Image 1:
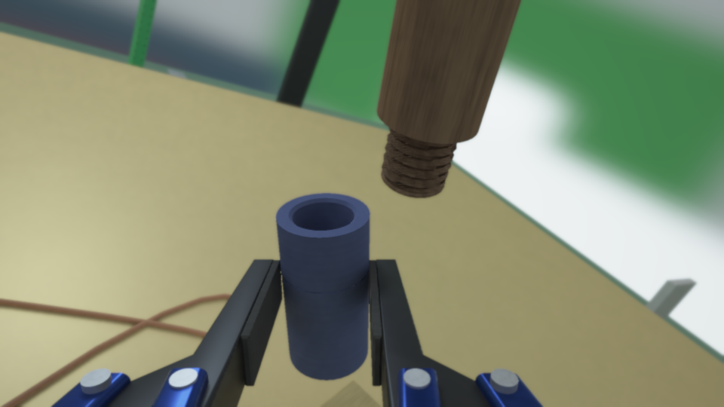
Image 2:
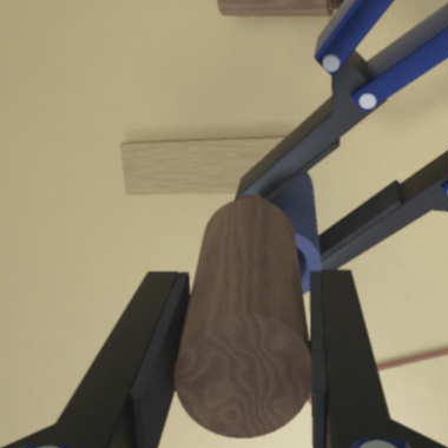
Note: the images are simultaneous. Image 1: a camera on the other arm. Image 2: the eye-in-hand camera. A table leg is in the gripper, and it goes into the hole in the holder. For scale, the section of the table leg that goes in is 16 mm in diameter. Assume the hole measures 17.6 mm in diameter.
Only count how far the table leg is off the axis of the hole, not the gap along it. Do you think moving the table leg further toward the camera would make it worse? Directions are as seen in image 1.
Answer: Yes
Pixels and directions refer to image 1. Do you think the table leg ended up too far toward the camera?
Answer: Yes
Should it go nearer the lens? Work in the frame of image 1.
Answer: No
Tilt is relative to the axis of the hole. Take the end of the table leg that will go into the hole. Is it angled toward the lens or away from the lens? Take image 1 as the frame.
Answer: Away from the lens
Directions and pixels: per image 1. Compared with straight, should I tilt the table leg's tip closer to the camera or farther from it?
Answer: Closer to the camera.
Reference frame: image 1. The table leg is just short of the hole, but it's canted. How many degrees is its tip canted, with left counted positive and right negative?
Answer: +7.7°
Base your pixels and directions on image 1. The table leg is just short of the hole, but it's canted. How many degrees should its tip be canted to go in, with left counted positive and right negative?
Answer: -7.7°
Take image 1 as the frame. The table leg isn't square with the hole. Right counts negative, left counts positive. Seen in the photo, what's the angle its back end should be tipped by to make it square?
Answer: 7.7°
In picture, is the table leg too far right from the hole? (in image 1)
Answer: Yes
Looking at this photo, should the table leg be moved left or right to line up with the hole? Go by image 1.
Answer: It should be moved left.
